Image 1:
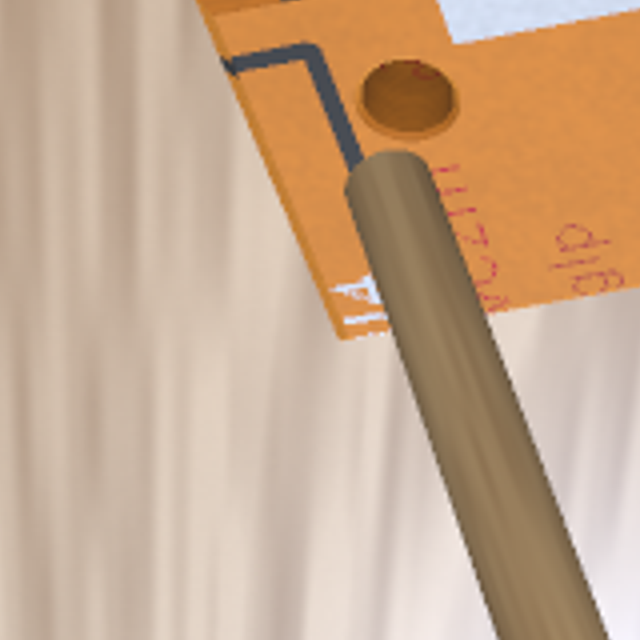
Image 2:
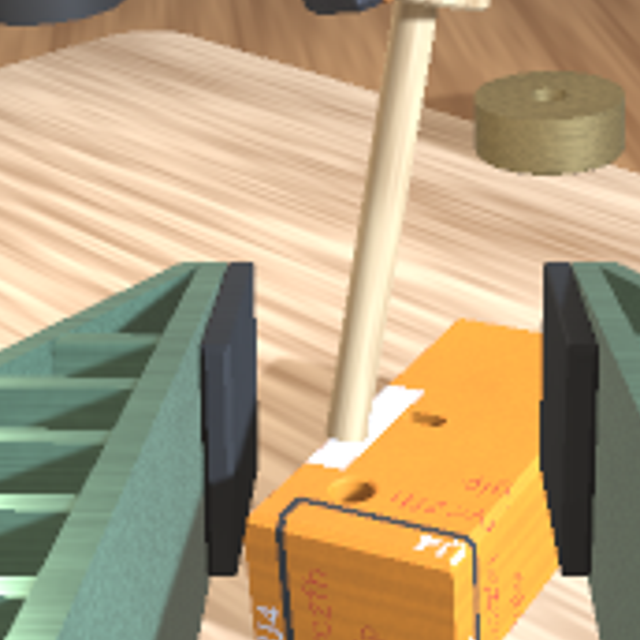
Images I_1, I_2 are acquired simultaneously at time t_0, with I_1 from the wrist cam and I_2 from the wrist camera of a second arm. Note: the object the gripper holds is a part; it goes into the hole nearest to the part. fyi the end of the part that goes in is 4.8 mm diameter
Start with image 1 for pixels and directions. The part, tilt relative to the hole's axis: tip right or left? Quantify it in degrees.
left, 17°
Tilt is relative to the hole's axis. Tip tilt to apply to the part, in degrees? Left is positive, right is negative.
-17°
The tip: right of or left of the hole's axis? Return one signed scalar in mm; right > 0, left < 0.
-1
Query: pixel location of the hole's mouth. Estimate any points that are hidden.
(407, 100)
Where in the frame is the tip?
(388, 184)
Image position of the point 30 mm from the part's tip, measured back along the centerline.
(534, 586)
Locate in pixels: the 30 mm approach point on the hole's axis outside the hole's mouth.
(361, 487)
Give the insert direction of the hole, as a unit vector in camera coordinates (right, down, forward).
[-0.01, -0.61, 0.79]
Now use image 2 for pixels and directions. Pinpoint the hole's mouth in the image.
(352, 489)
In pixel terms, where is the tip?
(346, 436)
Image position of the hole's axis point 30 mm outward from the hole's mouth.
(335, 248)
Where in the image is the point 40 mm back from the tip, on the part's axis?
(403, 83)
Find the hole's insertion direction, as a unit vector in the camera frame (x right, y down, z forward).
[0.05, 0.91, 0.40]
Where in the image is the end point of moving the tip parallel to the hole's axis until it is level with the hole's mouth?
(349, 491)
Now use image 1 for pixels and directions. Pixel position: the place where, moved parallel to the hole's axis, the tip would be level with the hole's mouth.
(398, 101)
